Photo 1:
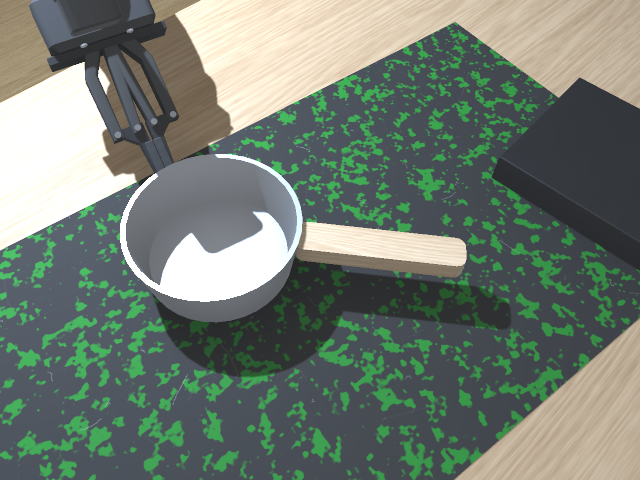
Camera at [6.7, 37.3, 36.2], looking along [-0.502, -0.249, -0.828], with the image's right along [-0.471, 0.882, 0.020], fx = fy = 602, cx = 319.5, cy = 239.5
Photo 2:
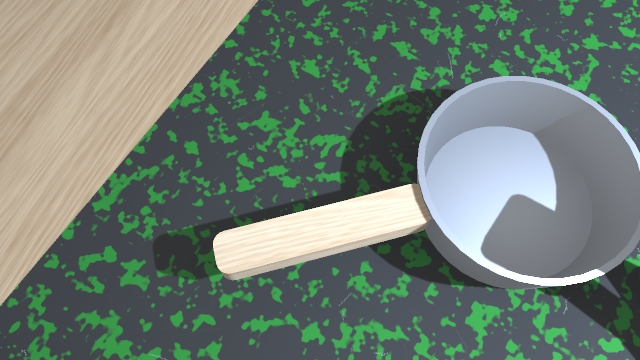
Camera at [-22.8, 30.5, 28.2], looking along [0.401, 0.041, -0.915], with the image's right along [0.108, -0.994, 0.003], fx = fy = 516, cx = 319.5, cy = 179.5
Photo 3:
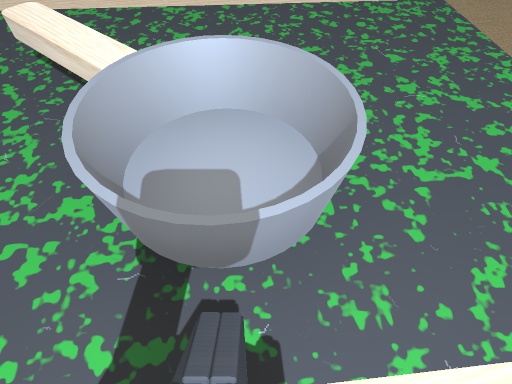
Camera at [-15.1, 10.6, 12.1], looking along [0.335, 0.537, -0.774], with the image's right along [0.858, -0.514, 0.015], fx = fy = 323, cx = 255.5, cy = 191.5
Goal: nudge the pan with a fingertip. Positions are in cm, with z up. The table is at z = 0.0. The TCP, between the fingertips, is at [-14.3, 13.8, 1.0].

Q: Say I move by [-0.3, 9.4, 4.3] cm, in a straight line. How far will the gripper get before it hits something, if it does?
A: About 2.5 cm
